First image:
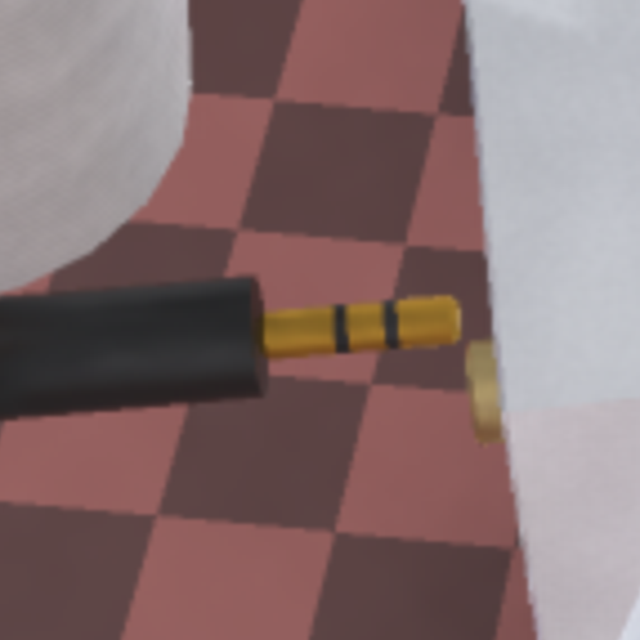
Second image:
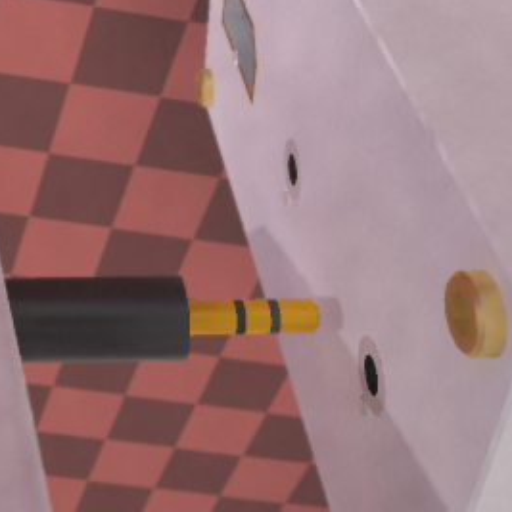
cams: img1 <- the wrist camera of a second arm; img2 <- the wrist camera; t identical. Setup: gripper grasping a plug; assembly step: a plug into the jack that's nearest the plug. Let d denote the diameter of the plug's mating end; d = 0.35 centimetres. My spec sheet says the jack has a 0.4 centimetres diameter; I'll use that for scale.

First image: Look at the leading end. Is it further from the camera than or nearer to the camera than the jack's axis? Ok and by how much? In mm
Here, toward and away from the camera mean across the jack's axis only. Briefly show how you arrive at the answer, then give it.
The first image: leading end at (459, 319), jack at (497, 253)
The second image: leading end at (316, 315), jack at (371, 375)
Let g be the gap along the axis, d the offset away from the first image's camera, and s the offset downward in the first image
s ≈ 4.3 mm
In the first image it looks 3.2 mm out along the axis: 1.0 g - 0.03 d = 3.2
In the second image it looks -6.1 mm across the axis (down is positive): -1.0 d + 0.01 s = -6.1
Solving: g = 3.4 mm, d = 6.1 mm
Answer: Further, 6.1 mm
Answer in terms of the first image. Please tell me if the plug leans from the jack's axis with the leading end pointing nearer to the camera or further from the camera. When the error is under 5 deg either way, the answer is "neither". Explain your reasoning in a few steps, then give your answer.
Leading end at (459, 319)
30 mm back along its center line: (28, 356)
If it were straight, that would be at (27, 367)
The difference has a component of 1.7 px further from the camera
At about 2.5 px/mm, that's 1.7 / 2.5 = 0.7 mm
Its back end leans asin(0.7 / 30) = 1° that way, so its leading end points nearer to the camera
Answer: neither
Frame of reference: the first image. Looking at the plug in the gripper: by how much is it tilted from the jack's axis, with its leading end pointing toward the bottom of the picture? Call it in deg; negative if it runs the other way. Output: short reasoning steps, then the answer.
Leading end at (459, 319)
30 mm back along its center line: (28, 356)
If it were straight, that would be at (27, 367)
The difference has a component of 11.4 px toward the top of the picture
At about 14.32 px/mm, that's 11.4 / 14.32 = 0.8 mm
Its back end leans asin(0.8 / 30) = 2° that way, so its leading end points toward the bottom of the picture
Answer: 2
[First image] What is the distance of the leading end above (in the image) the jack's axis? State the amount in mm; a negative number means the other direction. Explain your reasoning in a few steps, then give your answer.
Leading end at (459, 319), jack at (497, 253)
Gap along the axis ≈ 3.3 mm
Pushed straight in, it lands at (507, 313)
Its miss has a component of 61.2 px toward the bottom of the picture
Scale that way ≈ 14.29 px/mm
Offset = 61.2 / 14.29 = 4.3 mm
Answer: -4.3
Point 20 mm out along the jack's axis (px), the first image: (204, 285)
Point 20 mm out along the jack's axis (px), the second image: (167, 382)
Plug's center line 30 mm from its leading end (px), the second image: (29, 319)
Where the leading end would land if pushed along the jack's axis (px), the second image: (349, 314)
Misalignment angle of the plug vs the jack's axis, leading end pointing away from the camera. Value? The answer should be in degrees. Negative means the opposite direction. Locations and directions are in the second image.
1
